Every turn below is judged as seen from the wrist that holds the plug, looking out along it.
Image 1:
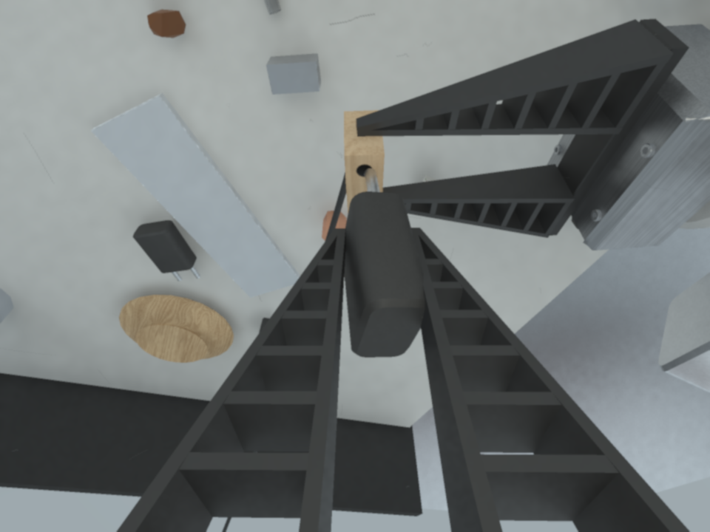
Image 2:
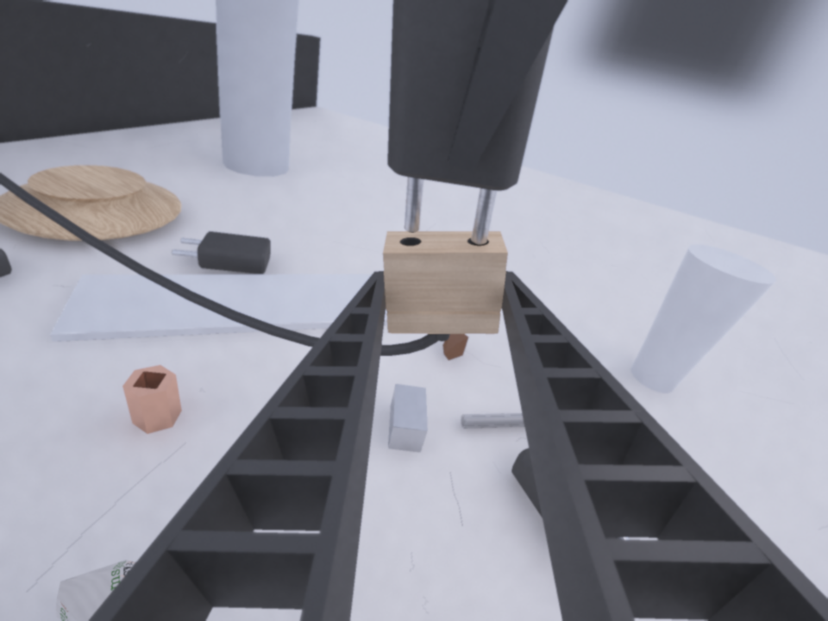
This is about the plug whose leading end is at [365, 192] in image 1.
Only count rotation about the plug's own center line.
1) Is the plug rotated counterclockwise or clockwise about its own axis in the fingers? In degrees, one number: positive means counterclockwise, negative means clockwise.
-11

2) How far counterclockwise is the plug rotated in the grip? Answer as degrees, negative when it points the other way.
-11
